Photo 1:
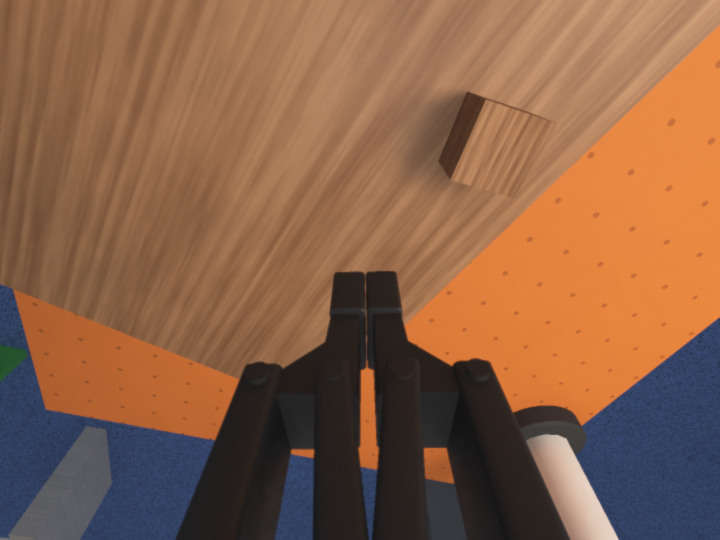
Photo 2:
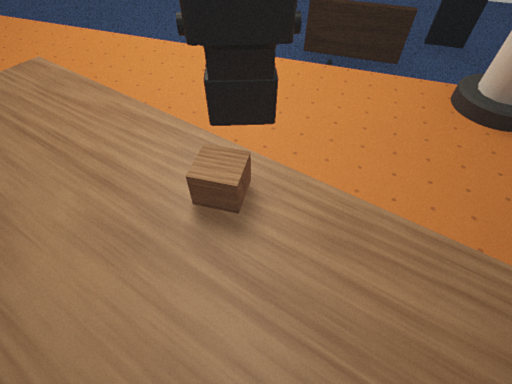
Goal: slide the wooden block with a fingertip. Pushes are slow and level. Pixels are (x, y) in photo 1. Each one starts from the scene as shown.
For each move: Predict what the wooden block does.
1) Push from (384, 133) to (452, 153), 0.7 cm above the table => It slides, and turns counterclockwise by about 20° (seen from above).
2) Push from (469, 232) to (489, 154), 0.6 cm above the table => It slides, and turns counterclockwise by about 15° (seen from above).
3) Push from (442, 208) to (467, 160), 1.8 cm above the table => It slides, and turns clockwise by about 15° (seen from above).
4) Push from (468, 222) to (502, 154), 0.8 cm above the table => It slides, and turns counterclockwise by about 20° (seen from above).
